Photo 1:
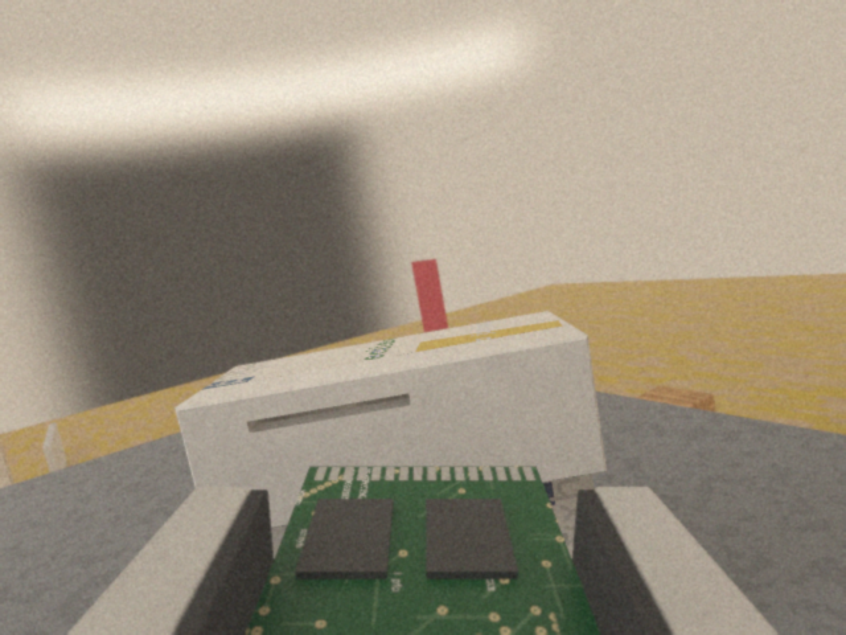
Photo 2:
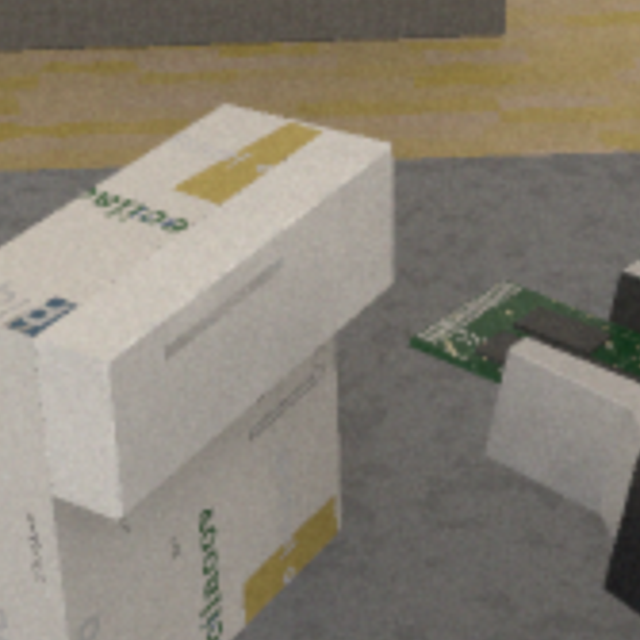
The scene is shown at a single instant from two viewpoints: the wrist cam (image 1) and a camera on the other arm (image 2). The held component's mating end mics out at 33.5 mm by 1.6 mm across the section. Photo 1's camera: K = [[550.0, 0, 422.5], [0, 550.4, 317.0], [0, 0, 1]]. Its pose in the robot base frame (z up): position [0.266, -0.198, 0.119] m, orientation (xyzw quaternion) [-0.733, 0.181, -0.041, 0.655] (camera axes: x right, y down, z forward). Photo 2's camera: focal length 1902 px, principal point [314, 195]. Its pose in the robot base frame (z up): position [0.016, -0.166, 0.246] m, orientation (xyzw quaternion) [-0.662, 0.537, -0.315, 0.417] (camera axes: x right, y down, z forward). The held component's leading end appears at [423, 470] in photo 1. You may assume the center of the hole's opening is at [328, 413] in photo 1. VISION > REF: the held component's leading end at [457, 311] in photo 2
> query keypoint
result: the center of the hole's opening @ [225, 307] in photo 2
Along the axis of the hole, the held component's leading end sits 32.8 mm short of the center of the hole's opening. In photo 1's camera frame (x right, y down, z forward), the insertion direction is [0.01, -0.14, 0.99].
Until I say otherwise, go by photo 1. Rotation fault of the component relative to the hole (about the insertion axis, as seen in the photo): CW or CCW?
CW
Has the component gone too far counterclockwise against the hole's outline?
No
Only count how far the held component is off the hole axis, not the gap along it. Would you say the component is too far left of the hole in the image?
No
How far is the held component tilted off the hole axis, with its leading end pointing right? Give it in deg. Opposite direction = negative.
-2
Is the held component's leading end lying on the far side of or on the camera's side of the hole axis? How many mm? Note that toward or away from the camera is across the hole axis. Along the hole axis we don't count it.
camera's side, 7.5 mm
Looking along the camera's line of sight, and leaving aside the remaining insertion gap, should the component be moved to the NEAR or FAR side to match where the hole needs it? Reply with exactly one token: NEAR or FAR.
FAR
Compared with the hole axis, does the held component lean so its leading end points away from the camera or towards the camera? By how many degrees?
towards, 6°
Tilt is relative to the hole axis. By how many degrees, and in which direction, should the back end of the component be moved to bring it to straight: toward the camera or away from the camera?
6°, toward the camera
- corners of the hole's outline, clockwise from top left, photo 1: [246, 421], [408, 393], [411, 405], [249, 433]
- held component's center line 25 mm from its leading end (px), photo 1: [423, 596]
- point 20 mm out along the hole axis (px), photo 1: [308, 450]
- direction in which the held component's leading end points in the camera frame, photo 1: [0.00, -0.26, 0.97]
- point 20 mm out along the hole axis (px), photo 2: [328, 338]
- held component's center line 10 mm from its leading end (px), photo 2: [510, 333]
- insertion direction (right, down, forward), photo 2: [-0.85, -0.22, 0.49]
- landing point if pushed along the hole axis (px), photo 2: [291, 264]
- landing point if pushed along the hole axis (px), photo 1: [423, 404]
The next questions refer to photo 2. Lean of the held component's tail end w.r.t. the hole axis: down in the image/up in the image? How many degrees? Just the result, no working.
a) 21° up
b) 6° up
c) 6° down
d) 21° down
c
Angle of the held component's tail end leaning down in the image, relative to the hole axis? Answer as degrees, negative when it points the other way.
6
